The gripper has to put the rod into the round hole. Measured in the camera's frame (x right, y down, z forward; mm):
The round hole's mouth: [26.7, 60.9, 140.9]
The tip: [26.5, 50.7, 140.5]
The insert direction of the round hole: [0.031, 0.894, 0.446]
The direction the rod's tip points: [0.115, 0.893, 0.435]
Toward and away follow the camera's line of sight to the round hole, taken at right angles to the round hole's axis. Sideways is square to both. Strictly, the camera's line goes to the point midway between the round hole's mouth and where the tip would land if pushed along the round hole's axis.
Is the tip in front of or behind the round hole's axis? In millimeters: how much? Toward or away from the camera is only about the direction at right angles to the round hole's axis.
4 mm behind
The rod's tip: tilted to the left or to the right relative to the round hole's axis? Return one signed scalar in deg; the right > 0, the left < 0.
5
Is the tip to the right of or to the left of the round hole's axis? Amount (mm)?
1 mm left
